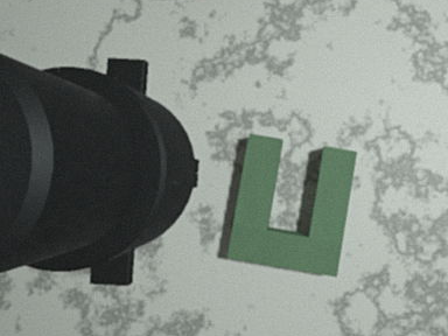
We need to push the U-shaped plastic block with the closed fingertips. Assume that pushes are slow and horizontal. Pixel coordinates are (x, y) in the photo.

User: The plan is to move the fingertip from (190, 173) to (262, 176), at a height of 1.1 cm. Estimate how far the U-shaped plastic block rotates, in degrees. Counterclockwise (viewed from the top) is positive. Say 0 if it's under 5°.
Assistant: -8
